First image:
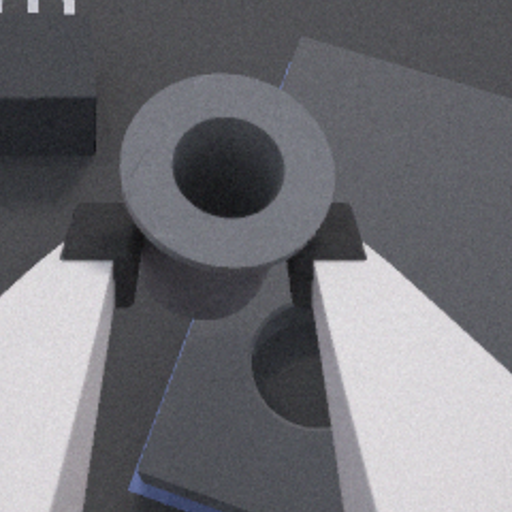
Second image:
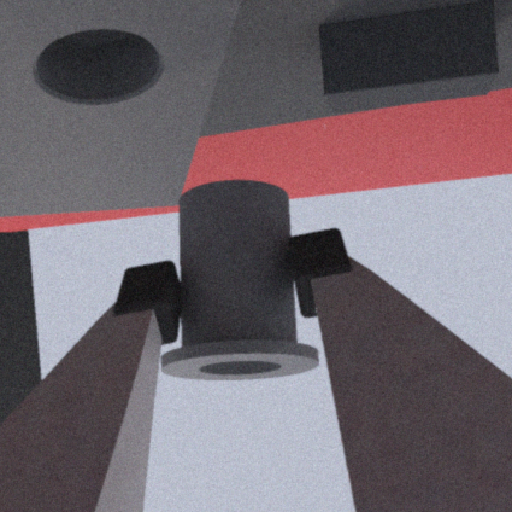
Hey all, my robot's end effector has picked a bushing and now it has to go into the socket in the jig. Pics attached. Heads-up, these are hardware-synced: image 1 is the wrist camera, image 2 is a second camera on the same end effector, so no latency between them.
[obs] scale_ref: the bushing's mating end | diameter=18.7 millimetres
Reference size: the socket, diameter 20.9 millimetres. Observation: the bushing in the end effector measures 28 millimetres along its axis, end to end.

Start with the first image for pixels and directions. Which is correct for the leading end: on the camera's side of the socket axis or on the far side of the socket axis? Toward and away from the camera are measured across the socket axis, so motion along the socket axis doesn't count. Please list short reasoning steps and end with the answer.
The first image: leading end at x=202, y=258, socket at x=316, y=363
The second image: leading end at x=233, y=201, socket at x=99, y=69
Let g be the gap along the axis, d the offset away from the first image's camera, and s the offset to the right in the first image
s ≈ -19.2 mm
In the first image it looks 8.6 mm out along the axis: 0.27 g + 0.94 d + 0.21 s = 8.6
In the second image it looks 23.1 mm out along the axis: 0.83 g + 0.55 d + 0.05 s = 23.1
Solving: g = 24.8 mm, d = 6.3 mm
So: far side

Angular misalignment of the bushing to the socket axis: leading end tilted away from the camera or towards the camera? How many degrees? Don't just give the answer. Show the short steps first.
Leading end at x=202, y=258
20 mm back along its center line: x=219, y=197
If it were straight, that would be at x=199, y=201
The difference has a component of 6.4 px away from the camera
At about 7.4 px/mm, that's 6.4 / 7.4 = 0.9 mm
Its tail end leans asin(0.9 / 20) = 3° that way, so its leading end points towards the camera
So: towards, 3°
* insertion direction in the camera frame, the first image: [0.01, 0.35, 0.94]
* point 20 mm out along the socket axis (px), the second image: x=112, y=176
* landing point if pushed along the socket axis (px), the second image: x=212, y=74
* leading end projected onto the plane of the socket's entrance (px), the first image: x=204, y=310
